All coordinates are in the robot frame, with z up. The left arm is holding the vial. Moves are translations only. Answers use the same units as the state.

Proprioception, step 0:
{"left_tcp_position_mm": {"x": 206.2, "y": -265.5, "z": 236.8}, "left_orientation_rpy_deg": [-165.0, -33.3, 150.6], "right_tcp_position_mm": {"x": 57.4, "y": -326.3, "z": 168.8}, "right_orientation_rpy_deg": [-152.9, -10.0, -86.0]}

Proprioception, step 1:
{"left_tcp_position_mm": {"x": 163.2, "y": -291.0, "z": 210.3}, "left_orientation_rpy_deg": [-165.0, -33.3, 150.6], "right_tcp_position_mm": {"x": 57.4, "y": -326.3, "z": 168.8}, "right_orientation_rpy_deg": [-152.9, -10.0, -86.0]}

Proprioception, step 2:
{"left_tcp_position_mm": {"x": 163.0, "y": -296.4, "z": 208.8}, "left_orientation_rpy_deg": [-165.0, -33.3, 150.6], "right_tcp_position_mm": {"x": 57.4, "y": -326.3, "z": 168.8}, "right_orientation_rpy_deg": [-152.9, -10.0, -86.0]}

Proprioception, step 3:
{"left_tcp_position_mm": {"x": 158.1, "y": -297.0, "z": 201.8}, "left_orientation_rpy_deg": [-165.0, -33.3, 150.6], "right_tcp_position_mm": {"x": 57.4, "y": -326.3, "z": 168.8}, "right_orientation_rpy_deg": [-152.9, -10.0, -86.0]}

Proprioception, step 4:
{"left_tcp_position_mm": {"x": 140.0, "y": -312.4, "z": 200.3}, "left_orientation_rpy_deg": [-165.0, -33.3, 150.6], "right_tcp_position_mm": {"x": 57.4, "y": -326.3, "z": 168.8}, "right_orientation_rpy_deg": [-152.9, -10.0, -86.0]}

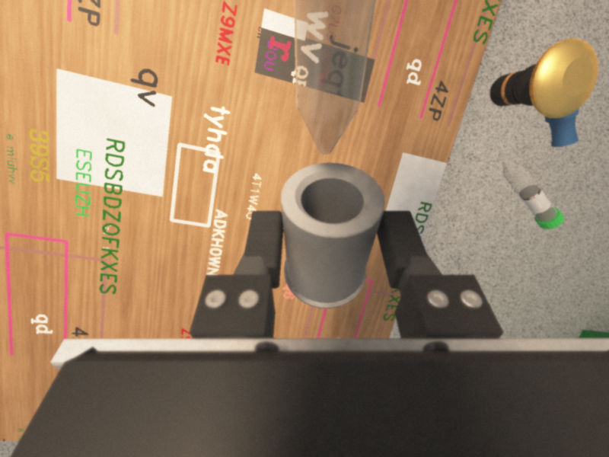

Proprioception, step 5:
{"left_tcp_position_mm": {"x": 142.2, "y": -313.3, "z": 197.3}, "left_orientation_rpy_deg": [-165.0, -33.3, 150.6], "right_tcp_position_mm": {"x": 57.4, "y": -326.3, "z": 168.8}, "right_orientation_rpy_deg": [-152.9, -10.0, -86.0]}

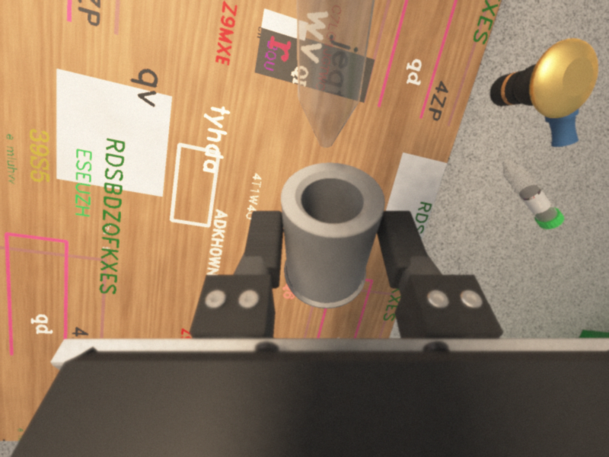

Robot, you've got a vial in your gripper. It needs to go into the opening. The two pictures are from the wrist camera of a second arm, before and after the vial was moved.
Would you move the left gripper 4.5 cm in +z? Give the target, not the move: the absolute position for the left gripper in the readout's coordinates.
{"x": 142.2, "y": -313.3, "z": 242.3}
